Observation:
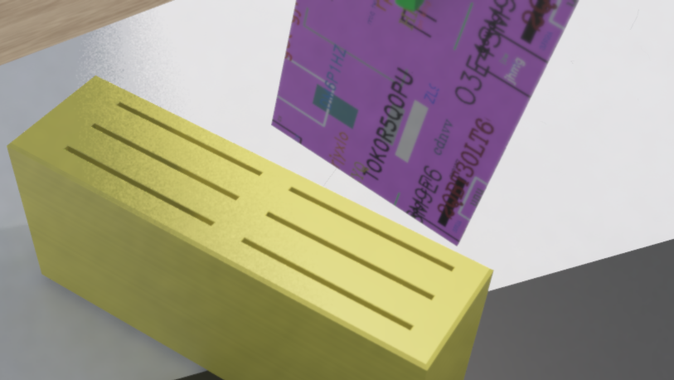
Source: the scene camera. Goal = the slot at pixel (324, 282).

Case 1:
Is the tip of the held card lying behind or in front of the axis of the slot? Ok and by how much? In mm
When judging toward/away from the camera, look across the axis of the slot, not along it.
In front, 4 mm
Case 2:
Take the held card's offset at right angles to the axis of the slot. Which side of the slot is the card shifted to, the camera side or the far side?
The camera side, 4 mm.
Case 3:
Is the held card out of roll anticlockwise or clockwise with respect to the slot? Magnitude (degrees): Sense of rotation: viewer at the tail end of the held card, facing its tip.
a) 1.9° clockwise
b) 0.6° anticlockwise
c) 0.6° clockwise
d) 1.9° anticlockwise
a
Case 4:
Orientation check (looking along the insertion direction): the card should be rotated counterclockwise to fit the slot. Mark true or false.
True
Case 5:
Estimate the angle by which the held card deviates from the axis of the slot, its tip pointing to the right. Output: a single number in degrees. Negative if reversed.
-7.9
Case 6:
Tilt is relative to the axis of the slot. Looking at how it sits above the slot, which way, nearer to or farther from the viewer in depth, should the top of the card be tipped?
Away from the viewer
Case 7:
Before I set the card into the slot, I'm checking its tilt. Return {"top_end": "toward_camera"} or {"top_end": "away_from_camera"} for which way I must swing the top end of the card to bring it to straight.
{"top_end": "away_from_camera"}
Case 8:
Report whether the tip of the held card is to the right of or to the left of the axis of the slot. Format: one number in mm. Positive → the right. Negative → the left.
7
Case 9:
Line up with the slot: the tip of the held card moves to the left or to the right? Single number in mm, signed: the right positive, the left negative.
-7
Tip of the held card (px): (362, 183)
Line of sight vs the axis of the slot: 38.0°
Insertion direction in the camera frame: [-0.07, 0.66, 0.75]
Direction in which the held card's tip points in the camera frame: [-0.20, 0.59, 0.79]
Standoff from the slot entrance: 44 mm
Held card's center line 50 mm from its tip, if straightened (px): (380, 11)
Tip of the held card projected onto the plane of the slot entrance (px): (350, 296)
